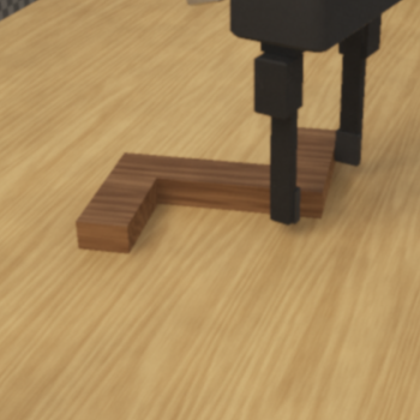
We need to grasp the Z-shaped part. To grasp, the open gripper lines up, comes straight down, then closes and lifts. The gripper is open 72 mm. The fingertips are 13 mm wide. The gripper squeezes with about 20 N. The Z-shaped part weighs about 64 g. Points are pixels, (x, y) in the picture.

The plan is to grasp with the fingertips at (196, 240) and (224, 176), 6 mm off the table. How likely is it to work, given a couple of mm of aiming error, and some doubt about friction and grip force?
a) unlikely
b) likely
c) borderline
c
